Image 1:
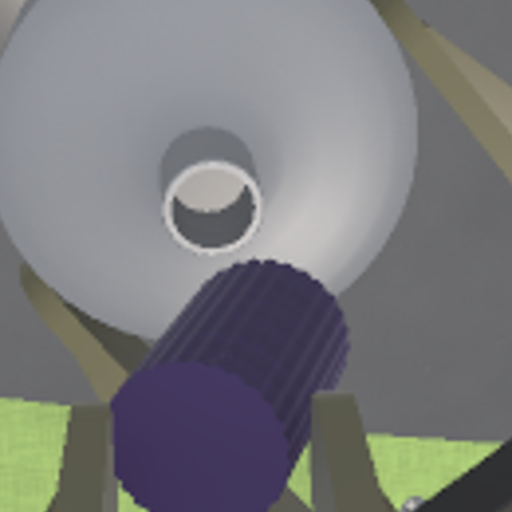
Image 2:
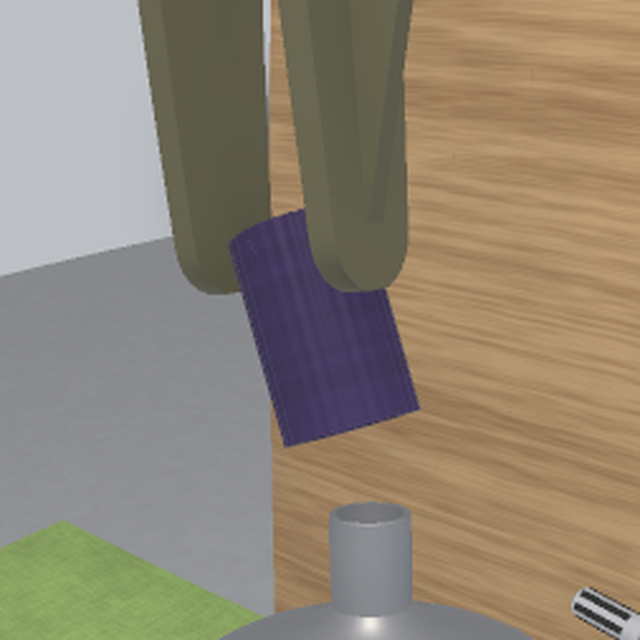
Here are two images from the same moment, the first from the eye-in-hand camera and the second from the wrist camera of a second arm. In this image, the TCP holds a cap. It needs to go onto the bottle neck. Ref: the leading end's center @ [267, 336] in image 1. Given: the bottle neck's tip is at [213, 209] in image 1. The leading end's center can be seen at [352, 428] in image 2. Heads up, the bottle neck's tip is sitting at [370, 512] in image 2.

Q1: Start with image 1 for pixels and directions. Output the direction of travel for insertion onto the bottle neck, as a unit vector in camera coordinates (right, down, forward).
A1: [-0.03, -0.22, 0.97]

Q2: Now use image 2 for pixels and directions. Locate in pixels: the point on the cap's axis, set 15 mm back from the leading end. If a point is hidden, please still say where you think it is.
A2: [320, 317]

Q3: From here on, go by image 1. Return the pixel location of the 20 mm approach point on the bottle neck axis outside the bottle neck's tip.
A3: [223, 272]

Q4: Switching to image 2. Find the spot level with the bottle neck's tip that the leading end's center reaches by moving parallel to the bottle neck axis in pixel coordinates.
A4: [355, 535]

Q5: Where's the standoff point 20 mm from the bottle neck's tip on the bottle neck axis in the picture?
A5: [367, 372]

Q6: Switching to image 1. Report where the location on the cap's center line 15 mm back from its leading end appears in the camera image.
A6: [230, 394]

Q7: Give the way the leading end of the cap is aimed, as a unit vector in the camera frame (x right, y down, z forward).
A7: [0.30, -0.21, 0.93]

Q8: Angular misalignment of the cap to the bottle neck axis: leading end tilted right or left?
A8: Right

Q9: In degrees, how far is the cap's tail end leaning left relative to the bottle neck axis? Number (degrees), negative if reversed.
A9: 19

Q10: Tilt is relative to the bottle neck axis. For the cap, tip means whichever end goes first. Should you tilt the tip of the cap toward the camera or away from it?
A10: toward

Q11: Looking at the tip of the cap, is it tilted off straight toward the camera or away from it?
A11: Away

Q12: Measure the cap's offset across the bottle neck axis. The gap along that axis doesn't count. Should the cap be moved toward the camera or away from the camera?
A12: toward the camera

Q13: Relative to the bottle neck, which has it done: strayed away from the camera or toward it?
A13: away

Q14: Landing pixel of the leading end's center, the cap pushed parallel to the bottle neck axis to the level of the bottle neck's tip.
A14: [257, 287]

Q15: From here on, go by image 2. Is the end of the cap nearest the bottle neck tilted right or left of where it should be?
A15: right

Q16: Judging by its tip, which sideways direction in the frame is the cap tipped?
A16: Right
